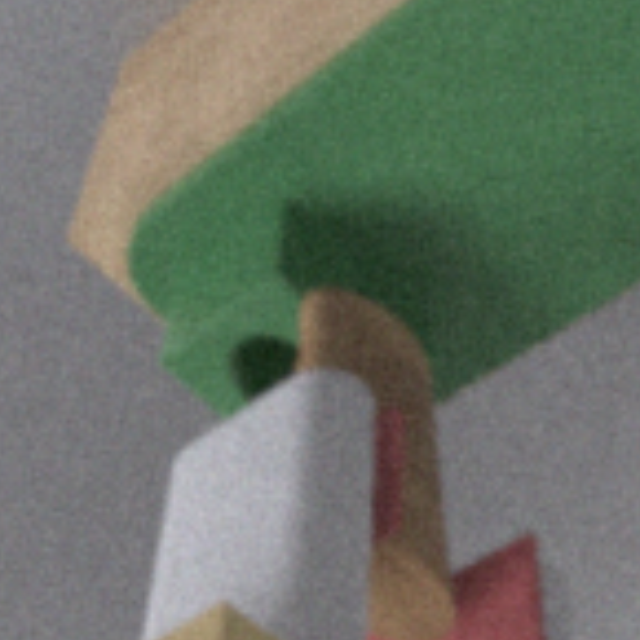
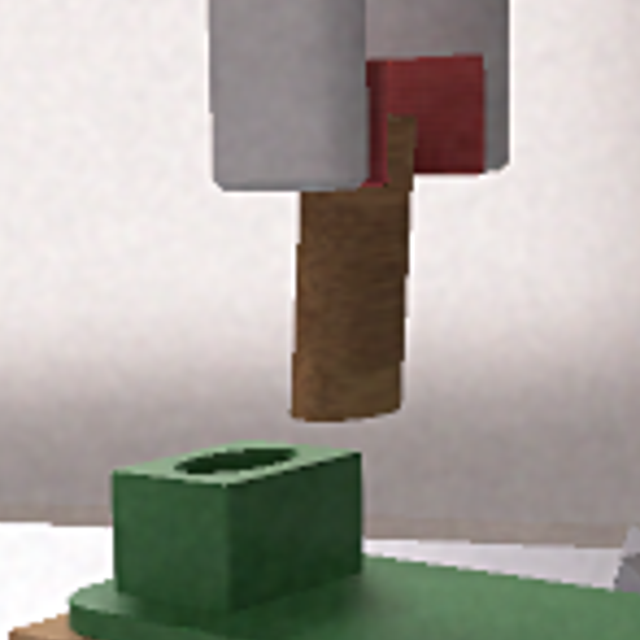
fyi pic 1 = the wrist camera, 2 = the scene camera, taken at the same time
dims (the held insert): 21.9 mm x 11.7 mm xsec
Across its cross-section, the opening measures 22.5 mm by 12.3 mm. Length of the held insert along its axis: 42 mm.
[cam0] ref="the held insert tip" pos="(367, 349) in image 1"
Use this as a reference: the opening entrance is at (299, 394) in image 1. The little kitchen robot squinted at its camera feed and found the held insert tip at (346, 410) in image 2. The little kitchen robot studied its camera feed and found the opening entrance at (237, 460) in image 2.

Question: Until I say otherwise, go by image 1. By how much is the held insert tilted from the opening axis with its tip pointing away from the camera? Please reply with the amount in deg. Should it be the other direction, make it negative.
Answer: 3
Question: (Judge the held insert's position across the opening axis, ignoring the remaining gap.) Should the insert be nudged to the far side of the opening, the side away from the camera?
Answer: Yes
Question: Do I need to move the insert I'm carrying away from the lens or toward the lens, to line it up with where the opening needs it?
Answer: I need to move it away from the lens.
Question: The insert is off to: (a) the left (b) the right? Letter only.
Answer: b
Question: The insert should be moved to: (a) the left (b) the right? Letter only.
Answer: a
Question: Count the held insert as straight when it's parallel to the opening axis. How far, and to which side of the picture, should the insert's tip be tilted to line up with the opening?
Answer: 2° to the right
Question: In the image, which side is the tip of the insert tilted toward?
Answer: Left
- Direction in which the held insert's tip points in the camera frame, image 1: [-0.04, -0.68, 0.74]
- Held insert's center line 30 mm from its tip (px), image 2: (355, 205)
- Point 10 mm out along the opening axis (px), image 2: (235, 395)
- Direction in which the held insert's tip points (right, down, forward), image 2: [0.00, 0.97, 0.23]
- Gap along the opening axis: 8.2 mm
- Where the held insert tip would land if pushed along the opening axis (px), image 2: (347, 465)
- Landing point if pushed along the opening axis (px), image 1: (368, 311)
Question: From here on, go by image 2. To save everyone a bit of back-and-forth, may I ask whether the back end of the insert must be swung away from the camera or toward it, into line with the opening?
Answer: Away
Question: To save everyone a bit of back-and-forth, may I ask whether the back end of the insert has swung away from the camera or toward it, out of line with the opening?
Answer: Toward
